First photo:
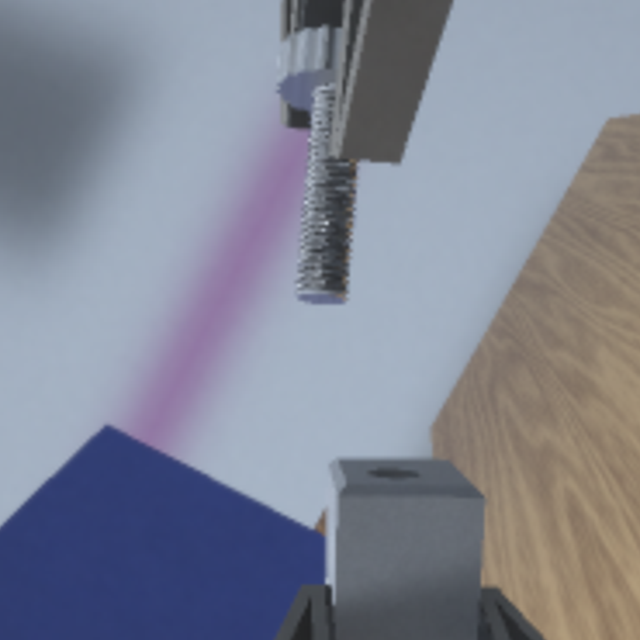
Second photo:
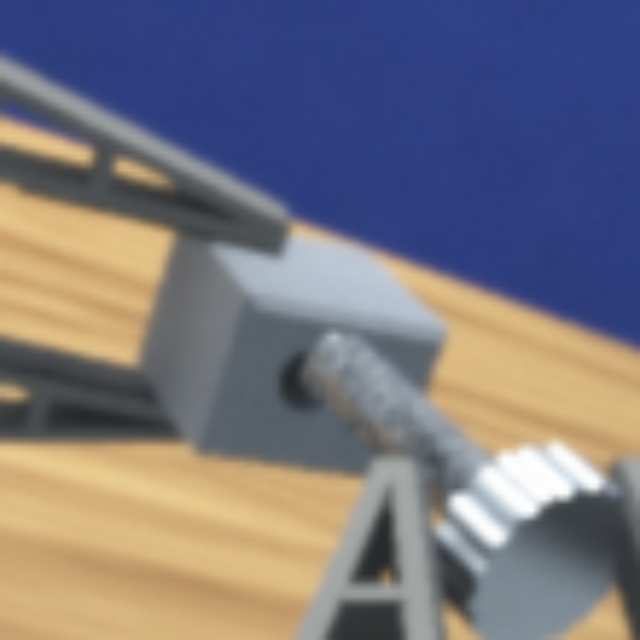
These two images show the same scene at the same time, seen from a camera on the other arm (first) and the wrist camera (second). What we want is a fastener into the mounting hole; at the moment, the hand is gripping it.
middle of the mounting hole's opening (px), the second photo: (310, 381)
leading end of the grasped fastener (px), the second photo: (334, 363)
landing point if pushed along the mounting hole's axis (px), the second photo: (255, 274)
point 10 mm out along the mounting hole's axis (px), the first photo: (395, 412)
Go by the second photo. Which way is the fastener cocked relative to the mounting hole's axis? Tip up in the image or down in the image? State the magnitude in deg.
8 degrees up
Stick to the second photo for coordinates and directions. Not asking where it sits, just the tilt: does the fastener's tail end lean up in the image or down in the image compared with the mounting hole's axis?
down
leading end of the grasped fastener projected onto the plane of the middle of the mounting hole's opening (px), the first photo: (318, 486)
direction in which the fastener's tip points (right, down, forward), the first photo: [-0.08, 0.99, 0.06]
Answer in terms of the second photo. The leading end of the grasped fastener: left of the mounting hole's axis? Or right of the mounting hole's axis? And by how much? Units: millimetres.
7 mm left
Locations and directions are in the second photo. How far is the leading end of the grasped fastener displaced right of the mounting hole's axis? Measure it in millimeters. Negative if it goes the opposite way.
-7
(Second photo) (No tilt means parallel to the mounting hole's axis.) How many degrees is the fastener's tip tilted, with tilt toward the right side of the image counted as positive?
-11°
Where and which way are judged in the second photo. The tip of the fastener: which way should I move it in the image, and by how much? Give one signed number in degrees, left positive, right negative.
-11°
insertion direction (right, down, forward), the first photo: [-0.01, 0.96, 0.28]
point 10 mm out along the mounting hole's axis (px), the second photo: (338, 413)
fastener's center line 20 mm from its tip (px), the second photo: (436, 459)
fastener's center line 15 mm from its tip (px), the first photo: (329, 203)
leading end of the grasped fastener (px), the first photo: (321, 299)
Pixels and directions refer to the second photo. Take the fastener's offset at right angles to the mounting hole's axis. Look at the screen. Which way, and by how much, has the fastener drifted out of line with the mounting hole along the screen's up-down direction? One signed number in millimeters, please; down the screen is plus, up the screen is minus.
-16 mm
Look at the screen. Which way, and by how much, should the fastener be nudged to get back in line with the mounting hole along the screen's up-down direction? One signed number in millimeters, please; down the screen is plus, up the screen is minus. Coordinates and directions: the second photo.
+16 mm
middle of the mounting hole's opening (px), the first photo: (393, 473)
